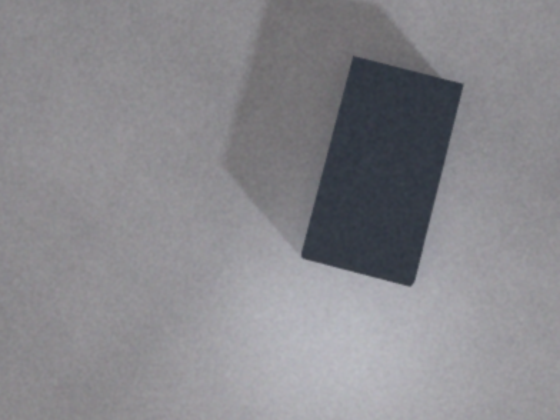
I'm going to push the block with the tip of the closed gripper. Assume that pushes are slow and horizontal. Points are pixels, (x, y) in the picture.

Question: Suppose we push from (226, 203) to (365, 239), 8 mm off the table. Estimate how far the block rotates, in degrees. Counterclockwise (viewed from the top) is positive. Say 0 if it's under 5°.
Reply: 39
